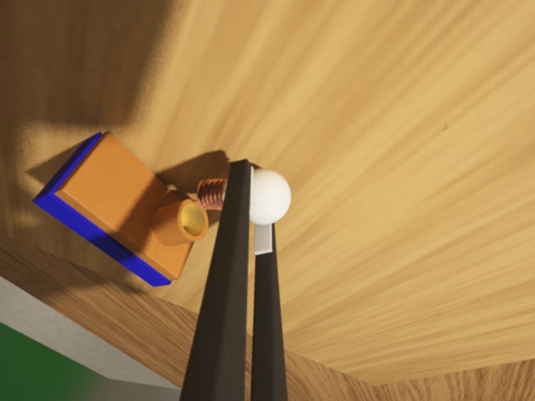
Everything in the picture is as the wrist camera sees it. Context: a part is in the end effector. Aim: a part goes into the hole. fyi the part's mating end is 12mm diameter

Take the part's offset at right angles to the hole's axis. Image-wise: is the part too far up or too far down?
Too far up
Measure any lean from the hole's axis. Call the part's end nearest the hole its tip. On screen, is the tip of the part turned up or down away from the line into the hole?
up
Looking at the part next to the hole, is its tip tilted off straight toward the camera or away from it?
Its tip is tilted off toward the camera.
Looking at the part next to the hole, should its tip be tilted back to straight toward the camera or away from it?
Its tip should be tilted back away from the camera.
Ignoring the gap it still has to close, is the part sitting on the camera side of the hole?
Yes
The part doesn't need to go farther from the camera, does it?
Yes, it does.
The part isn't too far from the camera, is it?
No, it isn't.
